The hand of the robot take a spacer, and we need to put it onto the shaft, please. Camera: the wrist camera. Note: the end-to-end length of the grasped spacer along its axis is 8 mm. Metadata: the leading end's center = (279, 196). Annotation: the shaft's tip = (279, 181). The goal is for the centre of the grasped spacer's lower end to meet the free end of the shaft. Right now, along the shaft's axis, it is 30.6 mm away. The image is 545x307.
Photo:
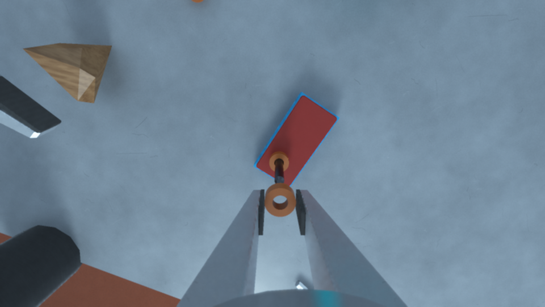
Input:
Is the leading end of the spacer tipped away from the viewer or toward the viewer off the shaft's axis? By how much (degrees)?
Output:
Toward, 0.1°

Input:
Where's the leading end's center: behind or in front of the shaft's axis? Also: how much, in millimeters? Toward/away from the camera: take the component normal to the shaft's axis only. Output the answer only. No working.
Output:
In front, 2.6 mm

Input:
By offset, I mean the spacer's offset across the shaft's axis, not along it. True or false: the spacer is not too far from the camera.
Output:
True
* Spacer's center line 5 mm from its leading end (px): (280, 200)
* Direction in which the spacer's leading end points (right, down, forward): [0.00, -0.26, 0.97]
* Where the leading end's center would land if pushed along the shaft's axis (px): (279, 178)
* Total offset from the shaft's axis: 2.6 mm
